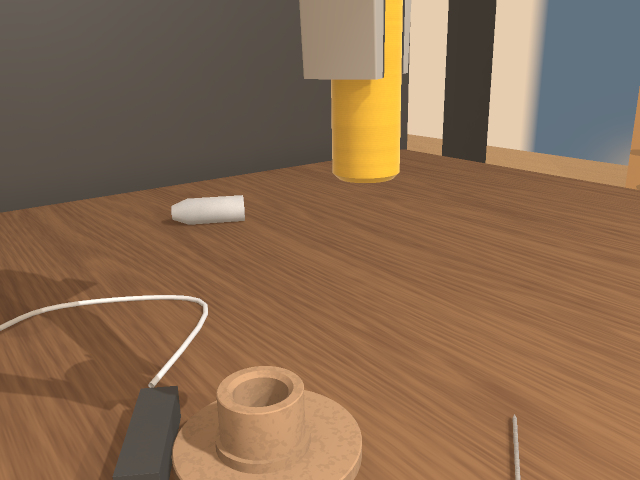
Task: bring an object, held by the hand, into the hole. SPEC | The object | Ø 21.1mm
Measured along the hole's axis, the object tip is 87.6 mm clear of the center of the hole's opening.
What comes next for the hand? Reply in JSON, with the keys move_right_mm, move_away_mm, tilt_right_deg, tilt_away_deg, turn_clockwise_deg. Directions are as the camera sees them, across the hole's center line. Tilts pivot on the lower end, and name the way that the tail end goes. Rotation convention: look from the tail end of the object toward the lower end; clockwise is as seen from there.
{"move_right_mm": -39.1, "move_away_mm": 20.2, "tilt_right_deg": 0, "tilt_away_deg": 0, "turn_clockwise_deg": 0}
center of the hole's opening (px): (260, 387)
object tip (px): (365, 177)
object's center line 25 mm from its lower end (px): (366, 96)
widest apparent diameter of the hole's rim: 56 px
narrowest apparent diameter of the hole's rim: 30 px
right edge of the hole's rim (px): (288, 386)
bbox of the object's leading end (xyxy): [338, 171, 393, 183]
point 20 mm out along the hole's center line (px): (257, 342)
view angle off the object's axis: 78.1 degrees
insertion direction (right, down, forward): [0.02, 0.95, 0.31]
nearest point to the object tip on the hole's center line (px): (247, 168)
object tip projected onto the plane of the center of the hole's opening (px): (364, 414)
